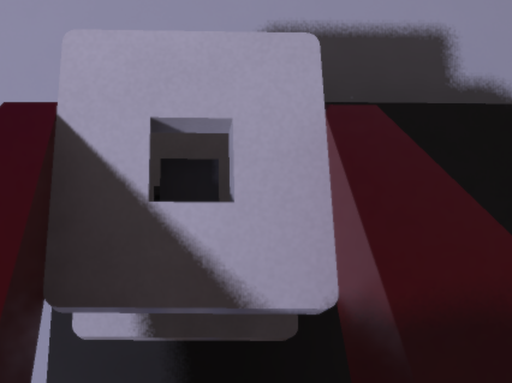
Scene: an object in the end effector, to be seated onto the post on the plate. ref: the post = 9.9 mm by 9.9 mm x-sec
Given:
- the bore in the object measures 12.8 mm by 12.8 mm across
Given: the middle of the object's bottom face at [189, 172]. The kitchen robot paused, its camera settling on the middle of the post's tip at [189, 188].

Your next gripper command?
It's lined up and straight, so push it straight on.
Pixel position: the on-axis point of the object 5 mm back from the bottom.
[190, 164]
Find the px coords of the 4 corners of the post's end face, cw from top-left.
[160, 158], [218, 159], [219, 218], [159, 218]
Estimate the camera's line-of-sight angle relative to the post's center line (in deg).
13 degrees
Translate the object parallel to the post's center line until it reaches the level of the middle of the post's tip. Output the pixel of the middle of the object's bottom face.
[188, 182]
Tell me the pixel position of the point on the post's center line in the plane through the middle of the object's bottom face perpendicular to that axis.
[190, 177]
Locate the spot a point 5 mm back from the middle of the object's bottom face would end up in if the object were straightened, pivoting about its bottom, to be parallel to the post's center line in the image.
[190, 164]
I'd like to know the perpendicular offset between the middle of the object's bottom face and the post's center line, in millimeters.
1 mm
